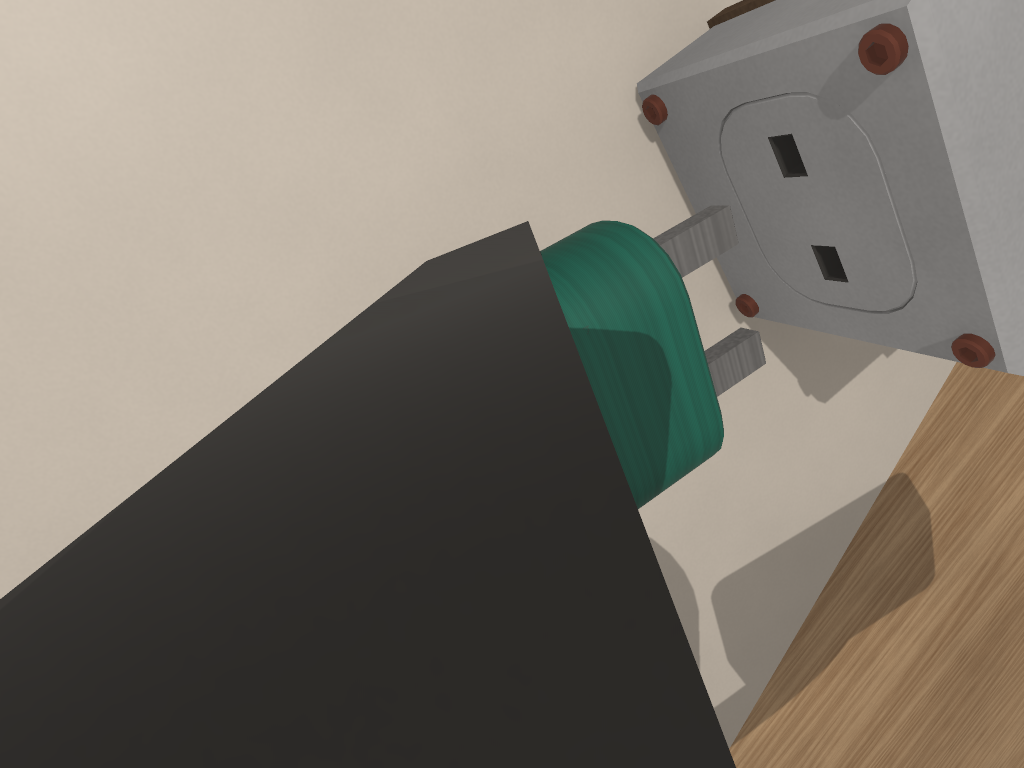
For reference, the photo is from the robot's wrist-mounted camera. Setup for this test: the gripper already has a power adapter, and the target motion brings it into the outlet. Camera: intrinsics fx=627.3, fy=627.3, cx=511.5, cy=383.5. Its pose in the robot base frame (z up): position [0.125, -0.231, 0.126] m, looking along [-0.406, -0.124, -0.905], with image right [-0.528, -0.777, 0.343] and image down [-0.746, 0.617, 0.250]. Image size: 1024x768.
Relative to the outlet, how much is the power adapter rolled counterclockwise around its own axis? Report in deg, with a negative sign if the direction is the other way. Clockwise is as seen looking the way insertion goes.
-3
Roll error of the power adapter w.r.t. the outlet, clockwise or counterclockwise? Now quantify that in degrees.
Clockwise, 3 degrees
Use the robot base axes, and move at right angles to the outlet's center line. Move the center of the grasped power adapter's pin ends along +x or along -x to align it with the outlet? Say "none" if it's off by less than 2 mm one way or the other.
none
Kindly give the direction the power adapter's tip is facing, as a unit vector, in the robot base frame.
[-0.17, -0.98, -0.09]
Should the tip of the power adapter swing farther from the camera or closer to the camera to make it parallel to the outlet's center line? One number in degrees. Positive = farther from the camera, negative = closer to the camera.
-9
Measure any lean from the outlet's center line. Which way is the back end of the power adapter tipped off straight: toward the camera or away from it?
The back end is tipped toward the camera.
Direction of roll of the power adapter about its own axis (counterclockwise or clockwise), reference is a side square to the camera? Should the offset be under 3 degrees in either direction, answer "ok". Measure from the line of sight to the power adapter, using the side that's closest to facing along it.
Clockwise
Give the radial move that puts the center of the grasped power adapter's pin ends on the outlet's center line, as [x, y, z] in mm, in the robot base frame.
[-0.4, 0.0, -5.6]
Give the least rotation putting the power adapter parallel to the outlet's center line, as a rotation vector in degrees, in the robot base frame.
[-5, 0, 10]
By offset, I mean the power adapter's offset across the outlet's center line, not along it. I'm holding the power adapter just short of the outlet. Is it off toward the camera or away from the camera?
It's off toward the camera.
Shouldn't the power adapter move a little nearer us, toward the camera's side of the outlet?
No
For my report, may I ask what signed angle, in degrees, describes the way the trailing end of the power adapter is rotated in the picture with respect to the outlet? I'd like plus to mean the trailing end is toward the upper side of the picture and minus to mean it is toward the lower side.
+6°
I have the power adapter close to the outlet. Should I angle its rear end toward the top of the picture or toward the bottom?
Bottom
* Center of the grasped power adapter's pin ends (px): [741, 286]
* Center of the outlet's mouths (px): [809, 212]
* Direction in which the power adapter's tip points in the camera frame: [0.82, -0.50, 0.27]
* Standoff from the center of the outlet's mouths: 21 mm
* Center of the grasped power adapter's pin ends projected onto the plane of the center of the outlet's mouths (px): [834, 210]
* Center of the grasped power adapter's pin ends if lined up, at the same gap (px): [720, 284]
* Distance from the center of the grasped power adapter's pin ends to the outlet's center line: 6 mm
